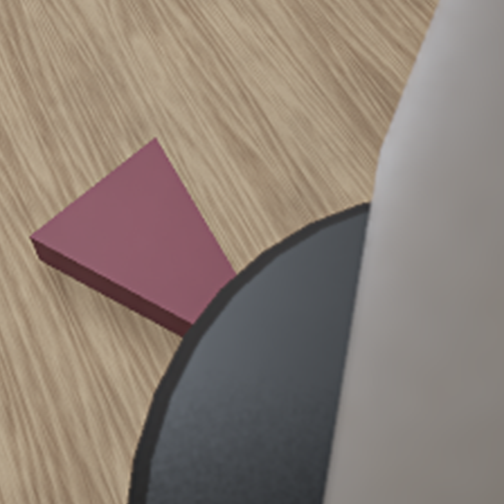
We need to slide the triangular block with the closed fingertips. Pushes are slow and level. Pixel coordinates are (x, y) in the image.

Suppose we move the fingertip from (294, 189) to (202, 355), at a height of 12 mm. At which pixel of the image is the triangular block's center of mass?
(157, 256)

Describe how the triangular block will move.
It slides, and turns clockwise by about 30° (seen from above).
